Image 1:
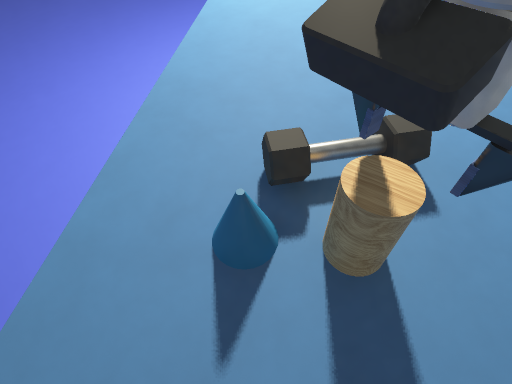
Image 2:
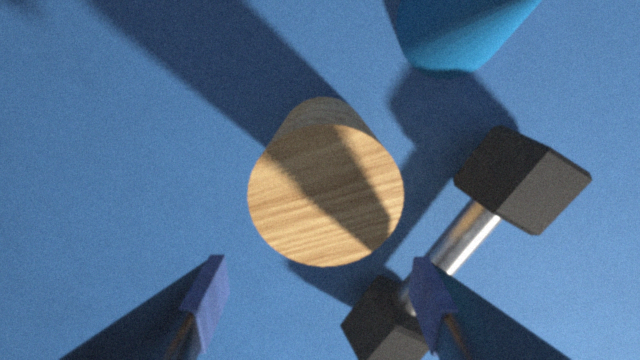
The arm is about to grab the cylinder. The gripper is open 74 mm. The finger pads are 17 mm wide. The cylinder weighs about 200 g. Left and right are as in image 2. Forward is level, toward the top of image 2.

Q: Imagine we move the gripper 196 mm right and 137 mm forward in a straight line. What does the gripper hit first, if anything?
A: Nothing
